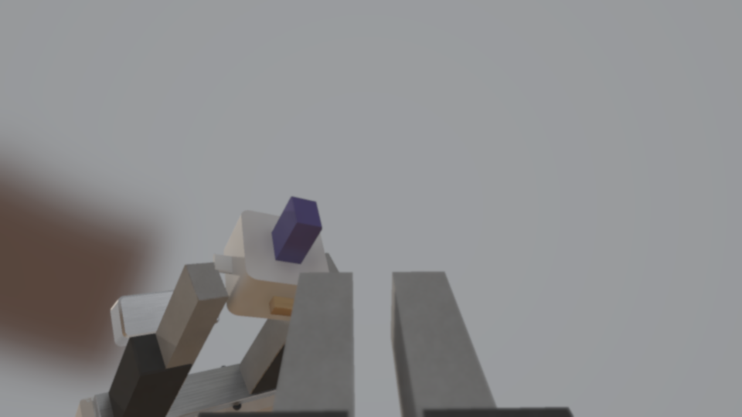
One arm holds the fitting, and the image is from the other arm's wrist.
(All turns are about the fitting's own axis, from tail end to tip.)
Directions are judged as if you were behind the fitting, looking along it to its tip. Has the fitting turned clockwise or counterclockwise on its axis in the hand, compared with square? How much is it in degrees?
17° counterclockwise
